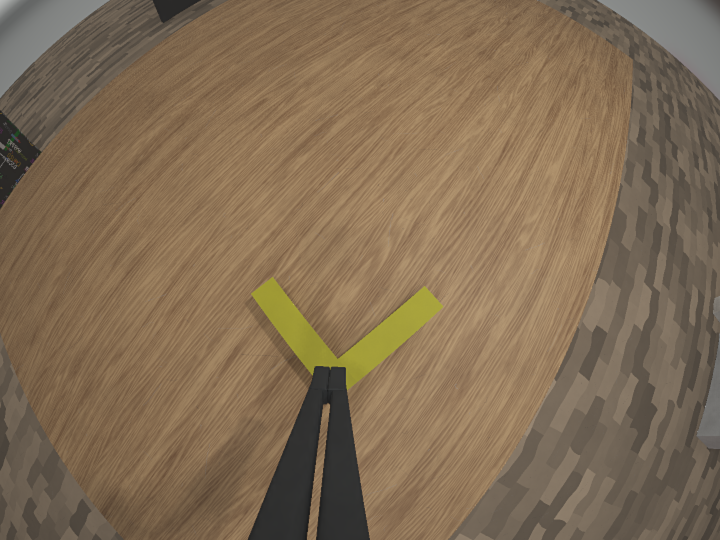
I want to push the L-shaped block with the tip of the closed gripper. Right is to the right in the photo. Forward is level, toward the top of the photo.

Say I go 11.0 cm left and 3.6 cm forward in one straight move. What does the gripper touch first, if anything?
Nothing
